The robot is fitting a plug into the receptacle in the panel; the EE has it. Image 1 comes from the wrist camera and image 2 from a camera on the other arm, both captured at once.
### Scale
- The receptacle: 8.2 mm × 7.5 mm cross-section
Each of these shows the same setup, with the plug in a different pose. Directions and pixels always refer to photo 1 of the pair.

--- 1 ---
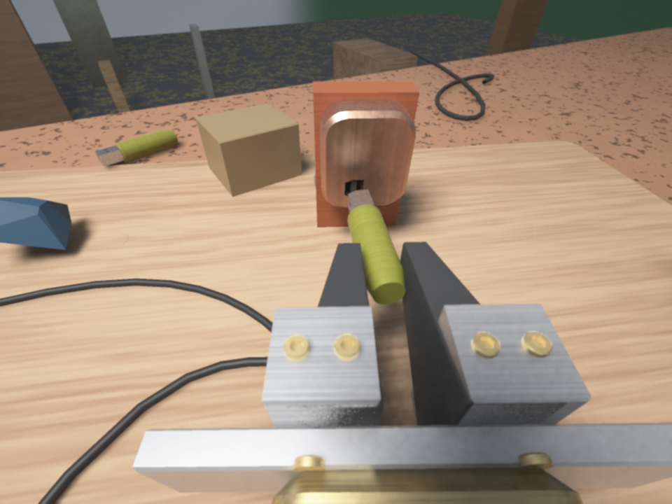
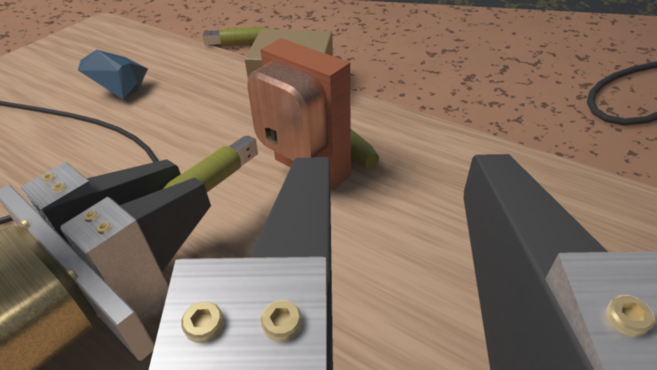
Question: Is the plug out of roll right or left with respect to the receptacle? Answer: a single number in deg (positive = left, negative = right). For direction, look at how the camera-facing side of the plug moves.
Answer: 2
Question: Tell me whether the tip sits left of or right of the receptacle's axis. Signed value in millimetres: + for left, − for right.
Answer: -0.7
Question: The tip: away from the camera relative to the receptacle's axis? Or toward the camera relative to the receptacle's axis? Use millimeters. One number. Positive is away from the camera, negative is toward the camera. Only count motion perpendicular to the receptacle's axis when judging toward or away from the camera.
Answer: -2.9
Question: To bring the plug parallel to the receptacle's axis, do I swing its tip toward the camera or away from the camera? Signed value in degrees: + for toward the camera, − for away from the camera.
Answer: 2
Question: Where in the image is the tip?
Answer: (357, 199)
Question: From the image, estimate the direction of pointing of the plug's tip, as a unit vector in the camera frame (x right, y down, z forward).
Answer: [-0.12, -0.66, 0.74]

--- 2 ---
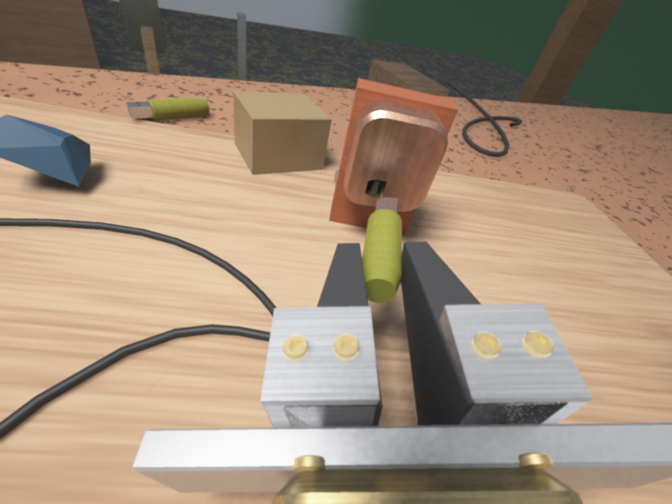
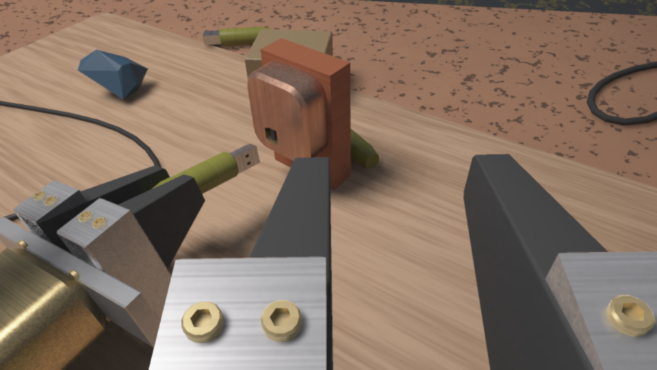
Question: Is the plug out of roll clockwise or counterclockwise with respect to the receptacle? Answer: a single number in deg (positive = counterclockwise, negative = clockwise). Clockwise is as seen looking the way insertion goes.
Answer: 11
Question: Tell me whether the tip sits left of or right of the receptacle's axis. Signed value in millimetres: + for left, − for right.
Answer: -3.8
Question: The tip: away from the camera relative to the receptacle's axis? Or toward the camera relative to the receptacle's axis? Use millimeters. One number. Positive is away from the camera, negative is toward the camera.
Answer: -0.2
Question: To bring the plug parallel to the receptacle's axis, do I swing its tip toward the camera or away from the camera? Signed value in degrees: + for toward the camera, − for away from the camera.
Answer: 6
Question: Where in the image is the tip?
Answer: (386, 206)
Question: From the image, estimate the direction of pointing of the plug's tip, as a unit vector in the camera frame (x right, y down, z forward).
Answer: [0.17, -0.59, 0.79]
